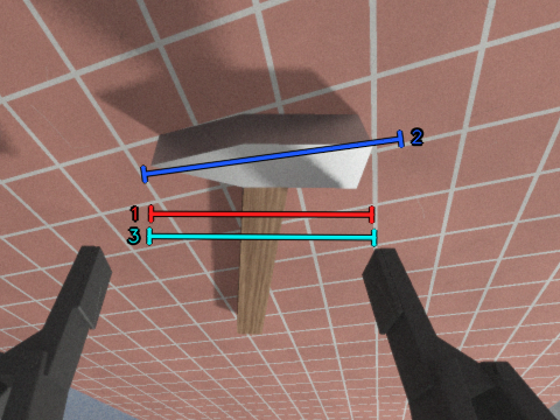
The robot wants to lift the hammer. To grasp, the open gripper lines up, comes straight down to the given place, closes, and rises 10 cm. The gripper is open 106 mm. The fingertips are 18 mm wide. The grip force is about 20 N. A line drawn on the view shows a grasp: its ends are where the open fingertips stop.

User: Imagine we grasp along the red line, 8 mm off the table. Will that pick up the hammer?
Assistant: Yes.
